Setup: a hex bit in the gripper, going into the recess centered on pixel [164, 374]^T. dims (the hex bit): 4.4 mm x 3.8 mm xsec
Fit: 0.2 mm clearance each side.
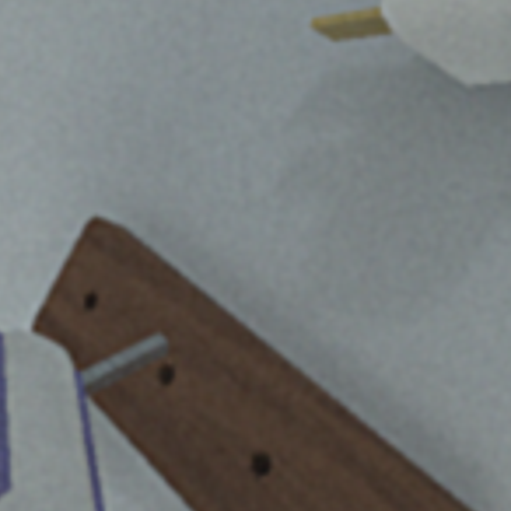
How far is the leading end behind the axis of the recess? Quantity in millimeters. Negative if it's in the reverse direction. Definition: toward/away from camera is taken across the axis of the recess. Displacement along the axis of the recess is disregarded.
-12.3

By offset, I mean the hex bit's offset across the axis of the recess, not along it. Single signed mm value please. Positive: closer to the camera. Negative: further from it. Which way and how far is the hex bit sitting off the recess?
12.3

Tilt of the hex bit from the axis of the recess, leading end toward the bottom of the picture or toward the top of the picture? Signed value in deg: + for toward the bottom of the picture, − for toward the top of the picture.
-31

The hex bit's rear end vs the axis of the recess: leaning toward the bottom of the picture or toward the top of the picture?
down

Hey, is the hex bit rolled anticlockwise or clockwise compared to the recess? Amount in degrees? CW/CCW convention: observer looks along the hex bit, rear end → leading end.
Hard to tell from this view: probably between 34 degrees clockwise and 15 degrees anticlockwise. A closer look or another angle would help.
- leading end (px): (160, 345)
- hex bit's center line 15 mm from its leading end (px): (99, 377)
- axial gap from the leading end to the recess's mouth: 15.3 mm
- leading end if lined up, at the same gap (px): (105, 357)
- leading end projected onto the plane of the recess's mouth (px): (220, 362)
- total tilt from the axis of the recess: 32 degrees
